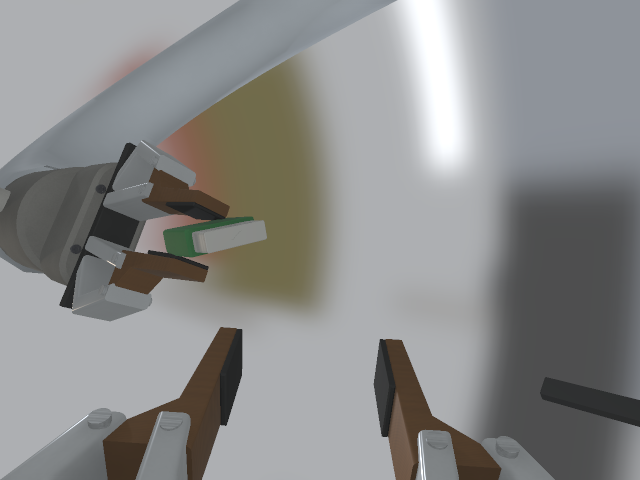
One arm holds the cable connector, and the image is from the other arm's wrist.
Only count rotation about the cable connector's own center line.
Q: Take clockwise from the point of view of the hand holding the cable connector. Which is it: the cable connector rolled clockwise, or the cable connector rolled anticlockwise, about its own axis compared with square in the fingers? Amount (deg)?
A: 31.9 degrees clockwise
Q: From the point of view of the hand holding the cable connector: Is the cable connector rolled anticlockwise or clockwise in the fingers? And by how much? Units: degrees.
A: 31.9 degrees clockwise
